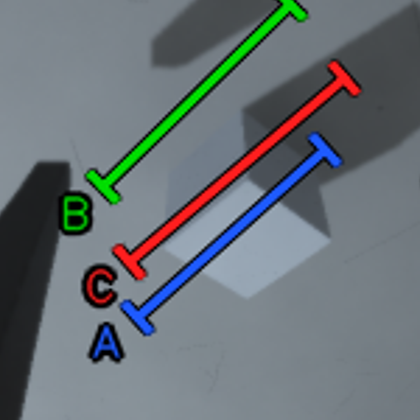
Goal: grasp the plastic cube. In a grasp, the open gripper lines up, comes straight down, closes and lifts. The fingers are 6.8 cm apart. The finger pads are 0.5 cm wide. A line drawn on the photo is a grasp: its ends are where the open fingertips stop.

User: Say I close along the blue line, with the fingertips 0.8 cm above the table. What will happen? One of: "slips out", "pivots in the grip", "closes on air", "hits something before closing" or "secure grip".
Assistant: secure grip
